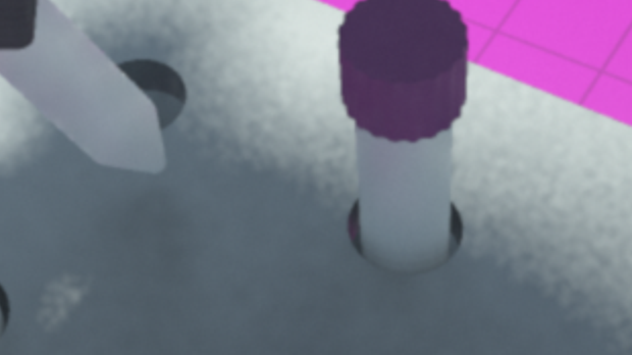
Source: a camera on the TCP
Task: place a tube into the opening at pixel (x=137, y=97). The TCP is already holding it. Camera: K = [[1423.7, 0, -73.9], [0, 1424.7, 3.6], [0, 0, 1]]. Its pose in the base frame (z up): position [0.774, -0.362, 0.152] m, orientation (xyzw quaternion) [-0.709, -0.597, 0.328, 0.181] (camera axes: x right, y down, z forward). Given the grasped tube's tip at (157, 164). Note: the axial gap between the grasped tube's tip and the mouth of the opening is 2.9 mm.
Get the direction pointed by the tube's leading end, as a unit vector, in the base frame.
[0.03, 0.37, -0.93]
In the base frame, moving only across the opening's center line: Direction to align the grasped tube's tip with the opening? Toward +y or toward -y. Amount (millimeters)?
0.5 mm -y
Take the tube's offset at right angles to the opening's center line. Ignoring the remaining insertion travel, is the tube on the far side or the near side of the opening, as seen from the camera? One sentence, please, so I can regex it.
It is on the near side.
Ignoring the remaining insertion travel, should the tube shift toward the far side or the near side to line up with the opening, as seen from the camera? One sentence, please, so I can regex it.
It should shift toward the far side.
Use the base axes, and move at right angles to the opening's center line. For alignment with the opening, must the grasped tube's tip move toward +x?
no
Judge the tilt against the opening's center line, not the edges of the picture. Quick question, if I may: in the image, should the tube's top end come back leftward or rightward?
It should come back 22° rightward.
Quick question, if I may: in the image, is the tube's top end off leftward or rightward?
It is off 22° leftward.
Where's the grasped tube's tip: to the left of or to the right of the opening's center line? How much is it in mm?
0.4 mm right
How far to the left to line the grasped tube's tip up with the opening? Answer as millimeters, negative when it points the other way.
+0.4
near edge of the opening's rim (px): (146, 135)
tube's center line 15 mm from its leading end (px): (79, 90)
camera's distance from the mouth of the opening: 15.7 cm
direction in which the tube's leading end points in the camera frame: [0.59, 0.54, 0.60]
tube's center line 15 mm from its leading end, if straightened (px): (136, 73)
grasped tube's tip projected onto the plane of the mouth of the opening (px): (161, 180)
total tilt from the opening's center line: 22 degrees
